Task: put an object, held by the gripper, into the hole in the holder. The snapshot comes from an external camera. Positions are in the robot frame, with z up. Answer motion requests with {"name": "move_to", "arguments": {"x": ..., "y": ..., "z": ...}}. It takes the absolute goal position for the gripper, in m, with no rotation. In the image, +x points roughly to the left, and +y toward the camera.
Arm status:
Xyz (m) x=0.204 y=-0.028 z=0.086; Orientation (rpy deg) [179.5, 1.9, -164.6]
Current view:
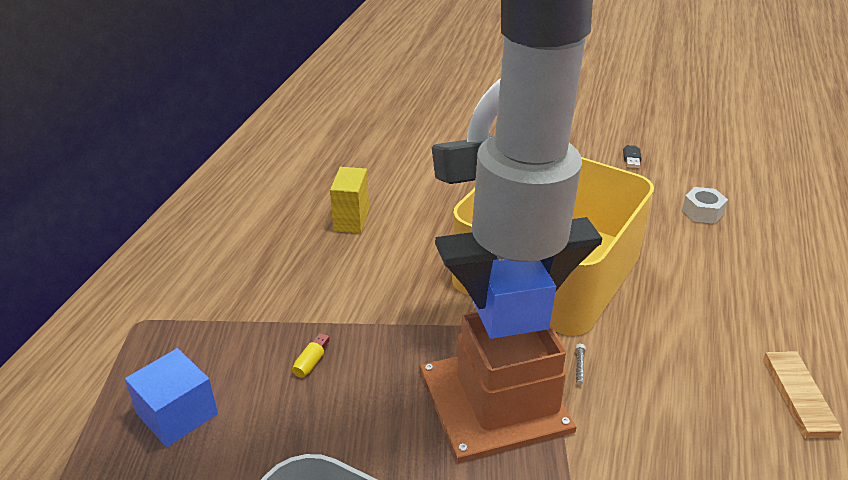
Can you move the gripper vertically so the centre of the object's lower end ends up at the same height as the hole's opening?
{"name": "move_to", "arguments": {"x": 0.204, "y": -0.028, "z": 0.076}}
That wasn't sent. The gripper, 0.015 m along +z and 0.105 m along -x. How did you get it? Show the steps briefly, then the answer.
Now at x=0.204 y=-0.028 z=0.086
Move by x=-0.105 y=0.000 z=0.015
x: 0.204 - 0.105 = 0.099
y: -0.028 + 0.000 = -0.028
z: 0.086 + 0.015 = 0.101
Answer: {"name": "move_to", "arguments": {"x": 0.099, "y": -0.028, "z": 0.101}}
